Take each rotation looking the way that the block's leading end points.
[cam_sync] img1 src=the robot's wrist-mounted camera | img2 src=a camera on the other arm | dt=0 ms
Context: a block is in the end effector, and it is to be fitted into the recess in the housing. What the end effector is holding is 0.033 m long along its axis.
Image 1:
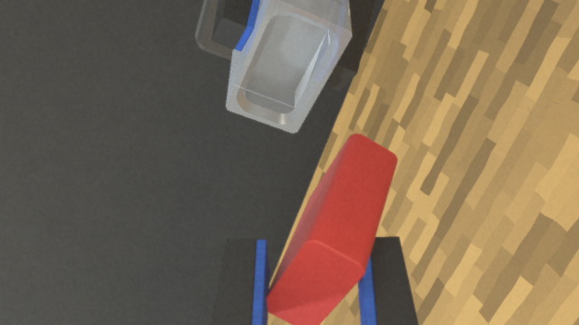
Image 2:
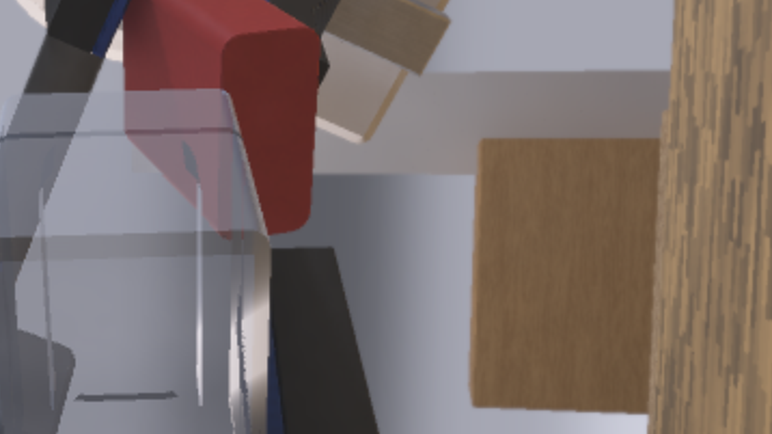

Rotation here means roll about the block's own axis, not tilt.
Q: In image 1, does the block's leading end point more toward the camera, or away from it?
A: Away
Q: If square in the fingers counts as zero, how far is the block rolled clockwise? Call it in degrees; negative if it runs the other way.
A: 26
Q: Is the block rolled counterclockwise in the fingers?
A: No
